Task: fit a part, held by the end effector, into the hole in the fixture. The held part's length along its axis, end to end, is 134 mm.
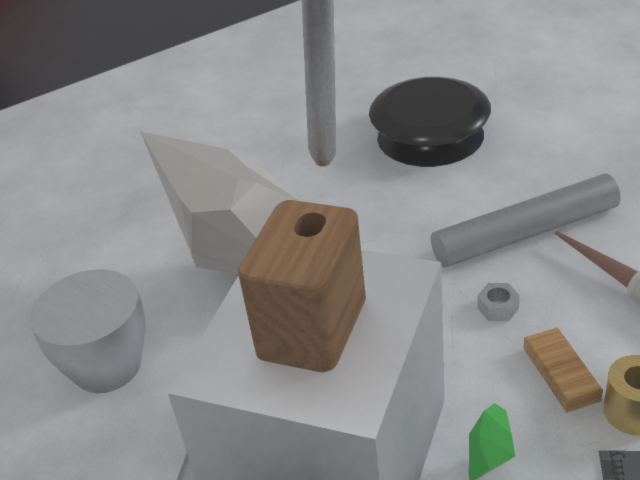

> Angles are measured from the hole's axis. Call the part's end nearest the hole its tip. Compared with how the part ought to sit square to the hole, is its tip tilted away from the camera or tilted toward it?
Away from the camera
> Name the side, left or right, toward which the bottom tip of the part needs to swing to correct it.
right
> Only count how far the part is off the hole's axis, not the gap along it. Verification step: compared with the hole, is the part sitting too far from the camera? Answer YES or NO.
YES
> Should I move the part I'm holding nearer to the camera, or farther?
I should move it nearer.
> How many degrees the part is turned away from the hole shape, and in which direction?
32° counterclockwise
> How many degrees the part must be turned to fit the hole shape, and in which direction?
32° clockwise
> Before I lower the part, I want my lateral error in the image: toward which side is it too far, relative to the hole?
The right.
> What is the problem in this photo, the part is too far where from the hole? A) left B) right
B
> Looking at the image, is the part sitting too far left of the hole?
No
